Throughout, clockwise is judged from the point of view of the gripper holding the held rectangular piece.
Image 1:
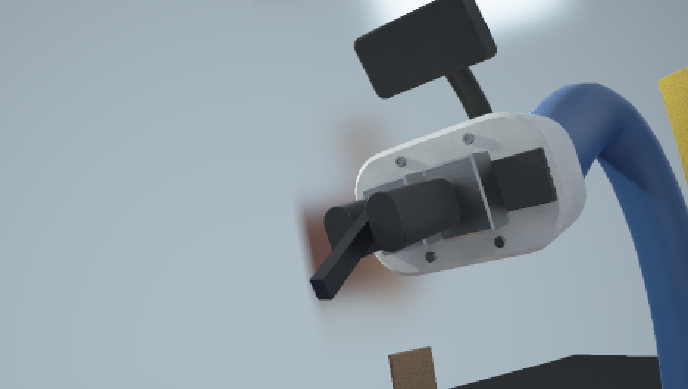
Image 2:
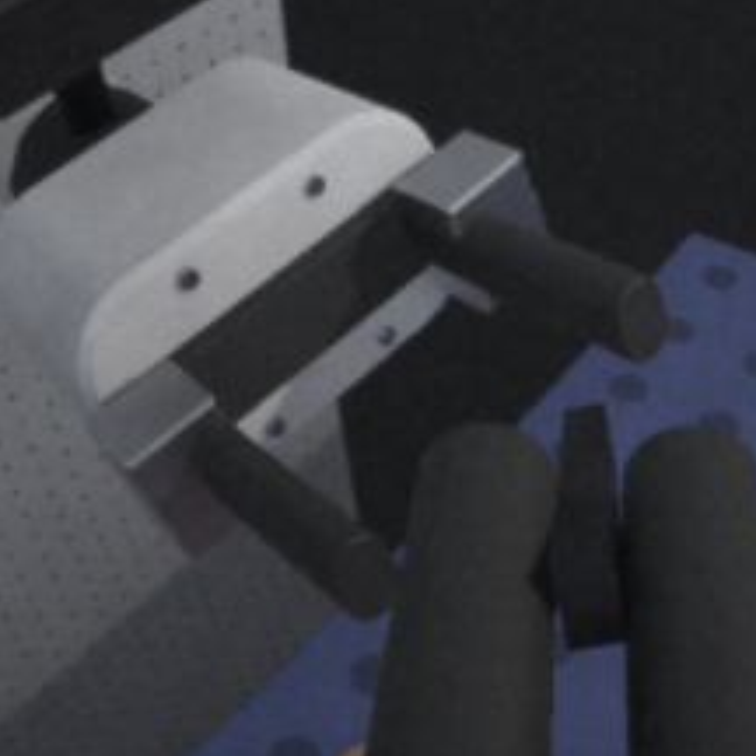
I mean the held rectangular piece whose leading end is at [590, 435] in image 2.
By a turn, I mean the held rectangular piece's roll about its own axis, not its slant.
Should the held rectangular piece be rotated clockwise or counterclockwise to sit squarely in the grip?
Clockwise
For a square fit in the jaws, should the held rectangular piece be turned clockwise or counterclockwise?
Clockwise
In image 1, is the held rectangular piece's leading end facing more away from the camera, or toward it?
Toward
